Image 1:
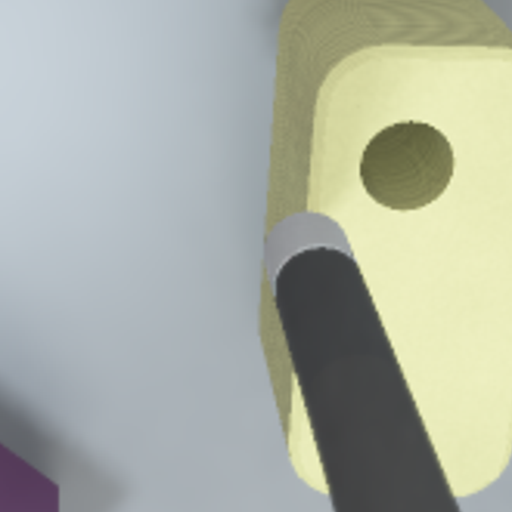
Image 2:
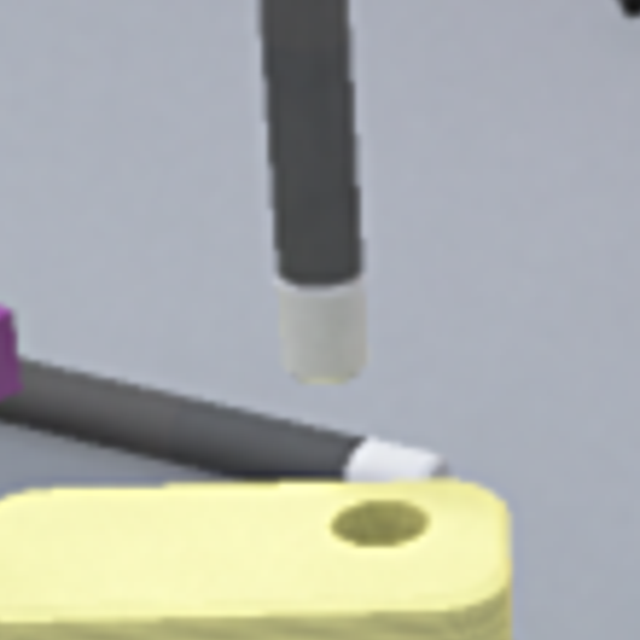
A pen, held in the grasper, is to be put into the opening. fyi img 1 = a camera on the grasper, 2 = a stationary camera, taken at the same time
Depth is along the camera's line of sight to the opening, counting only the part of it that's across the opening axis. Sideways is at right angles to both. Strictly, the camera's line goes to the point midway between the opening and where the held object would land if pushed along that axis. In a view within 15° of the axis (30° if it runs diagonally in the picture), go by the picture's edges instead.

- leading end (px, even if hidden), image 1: (305, 248)
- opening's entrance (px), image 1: (407, 166)
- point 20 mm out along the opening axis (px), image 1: (439, 223)
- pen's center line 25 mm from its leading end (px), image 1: (335, 336)
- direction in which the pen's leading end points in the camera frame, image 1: [-0.01, -0.42, 0.91]
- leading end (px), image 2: (326, 369)
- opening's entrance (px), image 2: (380, 523)
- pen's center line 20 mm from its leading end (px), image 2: (316, 206)
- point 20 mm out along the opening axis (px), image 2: (371, 361)
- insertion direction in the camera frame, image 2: [0.00, 0.88, 0.48]
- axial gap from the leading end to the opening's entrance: 12.8 mm
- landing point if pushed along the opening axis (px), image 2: (332, 470)
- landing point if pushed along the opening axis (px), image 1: (292, 211)
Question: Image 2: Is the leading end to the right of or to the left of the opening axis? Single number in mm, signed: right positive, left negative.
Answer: -5.0
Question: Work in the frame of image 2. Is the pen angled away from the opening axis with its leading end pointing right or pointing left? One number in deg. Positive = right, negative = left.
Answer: 0
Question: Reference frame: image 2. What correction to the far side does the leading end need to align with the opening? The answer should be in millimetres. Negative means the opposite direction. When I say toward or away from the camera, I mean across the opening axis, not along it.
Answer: -13.6
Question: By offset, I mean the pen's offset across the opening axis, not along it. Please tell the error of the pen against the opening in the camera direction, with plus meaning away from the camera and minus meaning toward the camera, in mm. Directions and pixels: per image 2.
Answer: +13.6 mm
